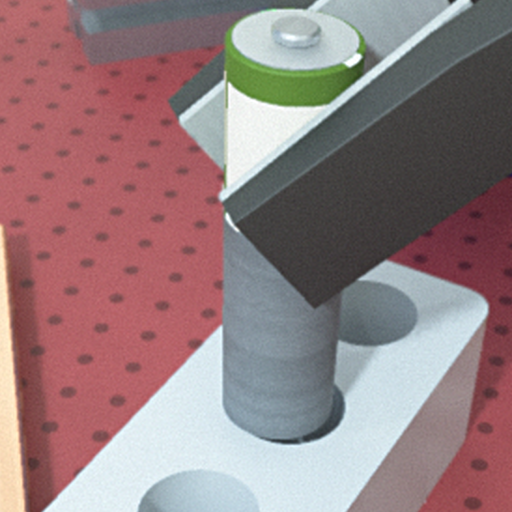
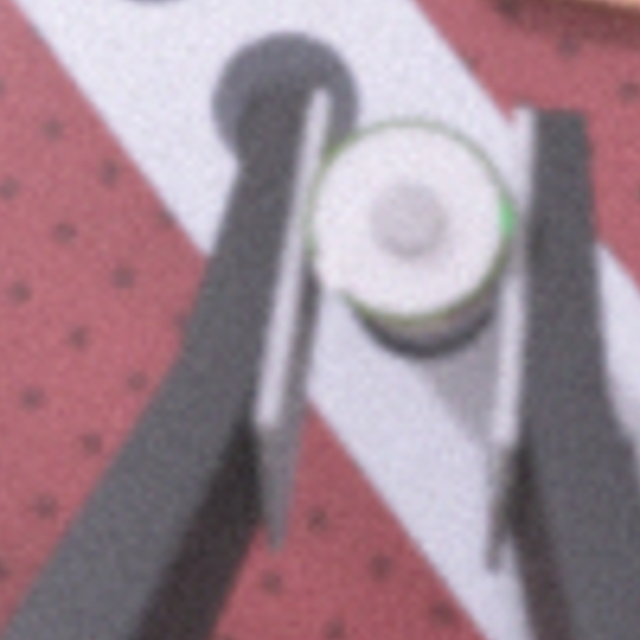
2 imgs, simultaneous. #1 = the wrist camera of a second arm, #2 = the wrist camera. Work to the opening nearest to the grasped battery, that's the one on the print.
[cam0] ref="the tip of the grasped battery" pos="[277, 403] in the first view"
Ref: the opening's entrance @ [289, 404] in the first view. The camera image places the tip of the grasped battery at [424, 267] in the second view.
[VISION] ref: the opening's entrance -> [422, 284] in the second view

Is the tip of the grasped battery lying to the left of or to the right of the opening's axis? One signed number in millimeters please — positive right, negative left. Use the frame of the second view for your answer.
0.2

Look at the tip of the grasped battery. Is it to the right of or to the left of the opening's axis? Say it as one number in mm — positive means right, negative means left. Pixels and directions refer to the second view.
0.2

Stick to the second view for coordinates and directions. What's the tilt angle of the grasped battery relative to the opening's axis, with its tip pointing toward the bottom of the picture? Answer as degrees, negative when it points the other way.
-1

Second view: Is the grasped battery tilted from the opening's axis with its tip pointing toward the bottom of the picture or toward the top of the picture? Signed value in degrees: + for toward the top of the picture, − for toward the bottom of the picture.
1

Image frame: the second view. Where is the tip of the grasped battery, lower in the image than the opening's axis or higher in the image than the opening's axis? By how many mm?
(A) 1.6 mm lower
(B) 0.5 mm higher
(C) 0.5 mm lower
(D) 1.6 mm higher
D

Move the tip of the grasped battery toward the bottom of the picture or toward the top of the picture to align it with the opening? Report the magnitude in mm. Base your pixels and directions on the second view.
down, 1.6 mm

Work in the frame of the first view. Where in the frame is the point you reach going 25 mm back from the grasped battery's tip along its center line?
[285, 243]

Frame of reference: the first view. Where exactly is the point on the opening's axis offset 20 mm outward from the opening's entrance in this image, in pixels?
[293, 282]

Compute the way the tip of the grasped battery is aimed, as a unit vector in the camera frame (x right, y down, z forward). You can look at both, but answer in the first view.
[-0.04, 0.70, 0.72]

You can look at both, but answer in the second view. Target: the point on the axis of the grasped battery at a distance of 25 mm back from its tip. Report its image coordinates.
[417, 247]

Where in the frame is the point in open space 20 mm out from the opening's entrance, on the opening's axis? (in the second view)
[416, 266]

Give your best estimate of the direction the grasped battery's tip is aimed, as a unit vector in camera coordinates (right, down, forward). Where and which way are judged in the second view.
[0.05, 0.14, 0.99]

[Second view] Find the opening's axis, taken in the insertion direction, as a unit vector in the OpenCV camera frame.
[0.05, 0.16, 0.99]

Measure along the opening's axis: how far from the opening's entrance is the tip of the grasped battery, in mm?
0.6 mm

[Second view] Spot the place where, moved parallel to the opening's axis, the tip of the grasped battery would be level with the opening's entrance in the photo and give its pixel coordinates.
[424, 267]

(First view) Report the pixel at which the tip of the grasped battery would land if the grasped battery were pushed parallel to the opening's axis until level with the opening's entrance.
[277, 406]
